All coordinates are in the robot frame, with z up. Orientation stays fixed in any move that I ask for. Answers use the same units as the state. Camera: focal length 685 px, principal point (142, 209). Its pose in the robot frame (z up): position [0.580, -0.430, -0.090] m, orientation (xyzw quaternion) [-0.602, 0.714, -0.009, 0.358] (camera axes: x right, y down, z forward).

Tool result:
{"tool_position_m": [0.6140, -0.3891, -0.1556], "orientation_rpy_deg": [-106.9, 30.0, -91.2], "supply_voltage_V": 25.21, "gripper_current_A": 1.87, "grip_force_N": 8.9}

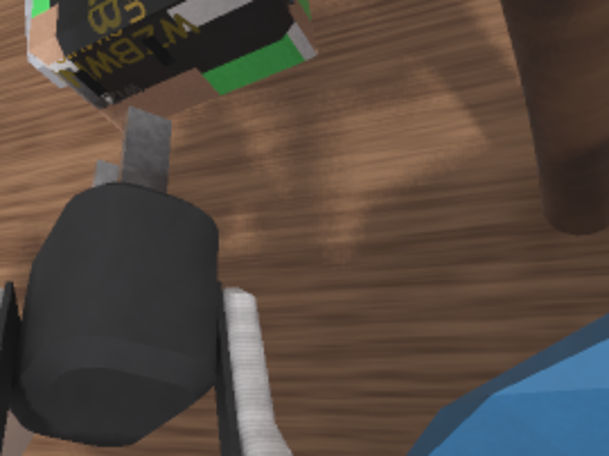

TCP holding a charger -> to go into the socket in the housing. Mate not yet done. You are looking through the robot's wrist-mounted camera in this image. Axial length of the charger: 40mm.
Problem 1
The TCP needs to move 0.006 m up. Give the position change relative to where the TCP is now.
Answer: [0.0000, 0.0000, 0.0060]

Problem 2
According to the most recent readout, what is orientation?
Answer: [-106.9, 30.0, -91.2]
